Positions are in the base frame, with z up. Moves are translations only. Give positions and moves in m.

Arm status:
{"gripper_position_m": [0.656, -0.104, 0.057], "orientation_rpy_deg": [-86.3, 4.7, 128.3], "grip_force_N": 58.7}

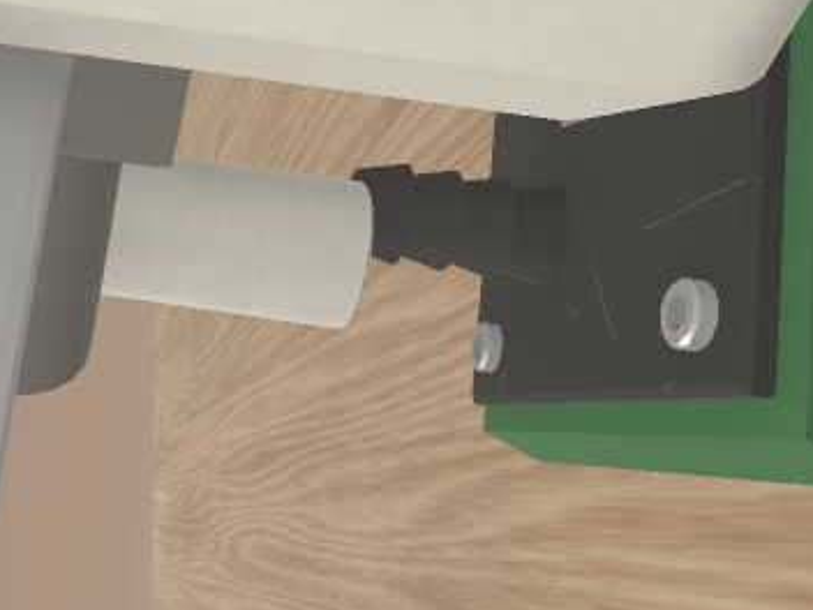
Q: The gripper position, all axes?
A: [0.656, -0.104, 0.057]

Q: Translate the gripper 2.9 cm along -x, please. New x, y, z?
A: [0.627, -0.104, 0.057]
